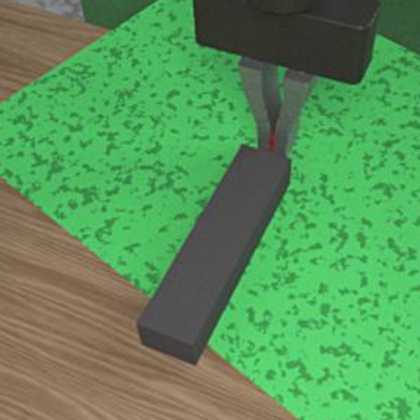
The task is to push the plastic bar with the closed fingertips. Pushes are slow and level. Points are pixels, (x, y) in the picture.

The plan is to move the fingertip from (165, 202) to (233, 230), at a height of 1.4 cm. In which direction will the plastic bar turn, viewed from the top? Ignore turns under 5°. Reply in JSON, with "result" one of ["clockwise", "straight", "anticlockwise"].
{"result": "clockwise"}
